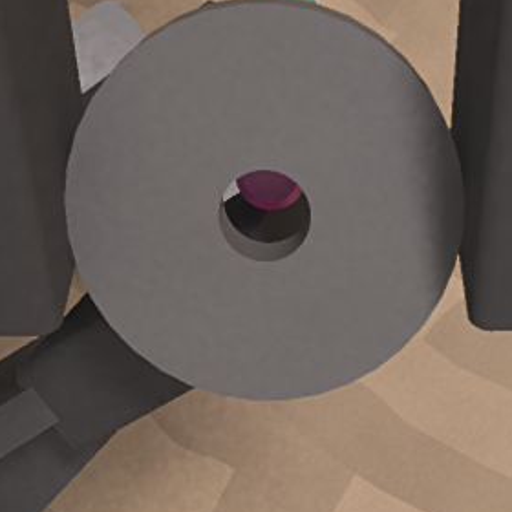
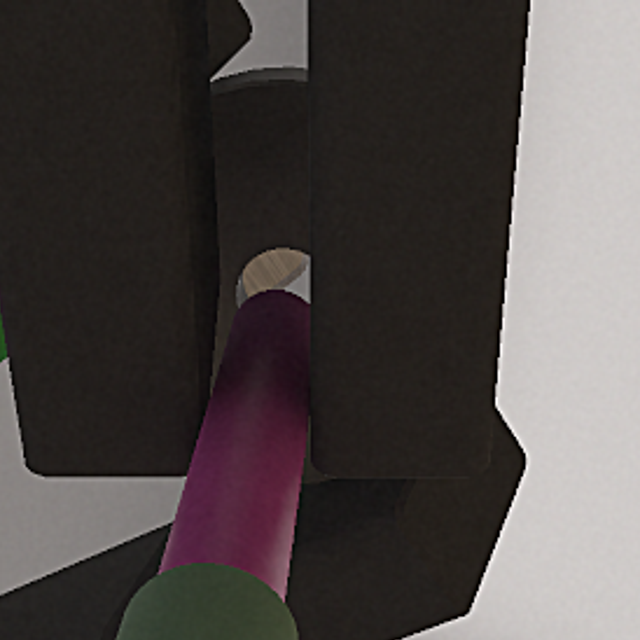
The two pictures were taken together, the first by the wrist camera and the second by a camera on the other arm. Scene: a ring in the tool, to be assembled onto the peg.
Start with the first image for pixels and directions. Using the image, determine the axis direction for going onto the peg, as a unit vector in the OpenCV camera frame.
[0.00, -0.47, 0.88]

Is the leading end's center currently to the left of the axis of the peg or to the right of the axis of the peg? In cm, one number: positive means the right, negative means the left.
0.00

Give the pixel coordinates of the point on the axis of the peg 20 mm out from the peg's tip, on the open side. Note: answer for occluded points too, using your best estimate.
(261, 240)

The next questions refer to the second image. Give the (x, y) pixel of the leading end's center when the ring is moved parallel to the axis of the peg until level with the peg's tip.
(277, 329)

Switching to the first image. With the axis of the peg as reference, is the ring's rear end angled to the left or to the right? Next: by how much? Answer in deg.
Left, 0.1°

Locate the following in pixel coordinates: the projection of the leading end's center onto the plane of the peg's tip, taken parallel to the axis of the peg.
(270, 176)

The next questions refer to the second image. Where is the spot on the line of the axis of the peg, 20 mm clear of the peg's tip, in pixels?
(293, 253)

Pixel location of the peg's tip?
(276, 330)

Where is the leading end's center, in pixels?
(284, 296)

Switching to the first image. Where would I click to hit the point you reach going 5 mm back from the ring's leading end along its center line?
(265, 215)

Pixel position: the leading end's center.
(267, 199)

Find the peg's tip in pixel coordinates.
(270, 176)

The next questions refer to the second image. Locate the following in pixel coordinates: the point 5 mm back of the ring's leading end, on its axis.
(288, 277)
